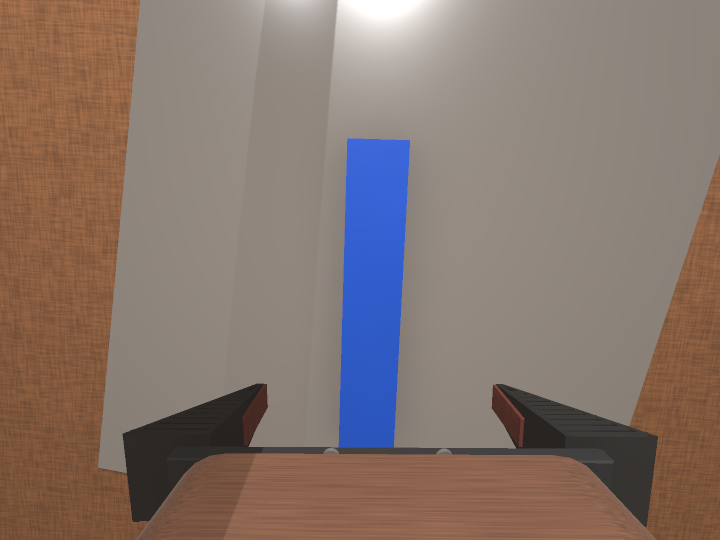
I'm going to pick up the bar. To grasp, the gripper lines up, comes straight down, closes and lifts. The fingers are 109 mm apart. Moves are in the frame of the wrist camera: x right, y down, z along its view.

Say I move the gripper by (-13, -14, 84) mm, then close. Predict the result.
It's held firmly, and lifts cleanly.

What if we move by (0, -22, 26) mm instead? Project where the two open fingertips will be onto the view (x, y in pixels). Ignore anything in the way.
(280, 339) and (472, 339)

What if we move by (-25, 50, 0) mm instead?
(216, 498) and (440, 500)

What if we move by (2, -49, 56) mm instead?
(295, 288) and (459, 287)

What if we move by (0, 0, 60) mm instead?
(293, 359) and (454, 360)

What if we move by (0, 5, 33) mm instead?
(284, 381) and (468, 382)

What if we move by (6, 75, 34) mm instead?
(294, 497) and (477, 499)

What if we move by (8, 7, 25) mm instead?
(294, 390) and (486, 390)

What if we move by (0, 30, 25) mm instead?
(280, 430) and (473, 431)
